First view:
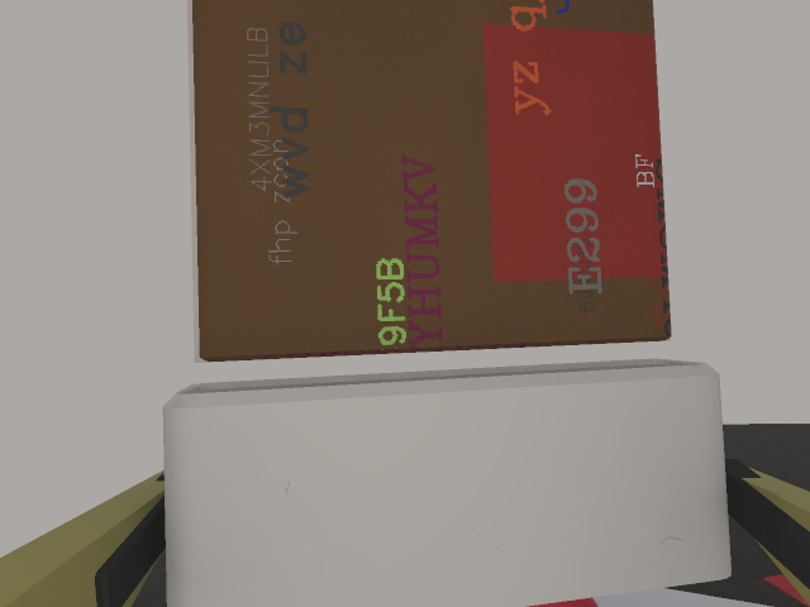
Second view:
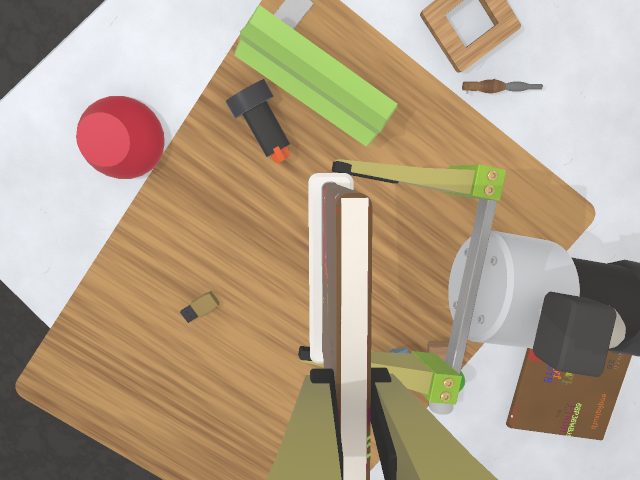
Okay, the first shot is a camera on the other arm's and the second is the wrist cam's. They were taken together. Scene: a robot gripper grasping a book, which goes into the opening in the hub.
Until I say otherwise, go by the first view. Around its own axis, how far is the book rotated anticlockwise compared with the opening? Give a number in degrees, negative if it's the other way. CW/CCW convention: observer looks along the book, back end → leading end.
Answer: 0.0

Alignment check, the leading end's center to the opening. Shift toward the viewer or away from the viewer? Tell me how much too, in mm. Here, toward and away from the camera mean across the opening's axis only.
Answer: 0 mm

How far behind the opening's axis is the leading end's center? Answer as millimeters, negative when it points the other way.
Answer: 0

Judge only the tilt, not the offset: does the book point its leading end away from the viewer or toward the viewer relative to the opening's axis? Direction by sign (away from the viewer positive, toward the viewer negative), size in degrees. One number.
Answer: 0.0

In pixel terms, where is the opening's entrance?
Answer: (451, 373)

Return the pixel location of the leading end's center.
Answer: (450, 350)

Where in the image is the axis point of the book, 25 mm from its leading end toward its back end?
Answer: (444, 216)

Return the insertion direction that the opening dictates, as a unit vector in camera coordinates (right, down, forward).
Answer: [0.04, 1.00, -0.04]

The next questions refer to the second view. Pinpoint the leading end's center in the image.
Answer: (330, 273)

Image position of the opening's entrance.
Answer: (330, 272)

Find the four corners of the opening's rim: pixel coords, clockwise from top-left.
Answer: (321, 183), (338, 183), (338, 356), (322, 356)

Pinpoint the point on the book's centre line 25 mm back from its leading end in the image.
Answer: (332, 285)

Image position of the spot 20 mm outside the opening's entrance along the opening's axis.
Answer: (331, 281)

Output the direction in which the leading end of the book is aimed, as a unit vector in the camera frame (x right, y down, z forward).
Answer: [-0.03, -0.13, 0.99]

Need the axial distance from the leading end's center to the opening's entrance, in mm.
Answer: 4

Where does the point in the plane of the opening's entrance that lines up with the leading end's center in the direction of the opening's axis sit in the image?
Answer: (329, 272)

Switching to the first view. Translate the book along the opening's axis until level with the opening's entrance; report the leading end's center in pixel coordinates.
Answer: (451, 373)
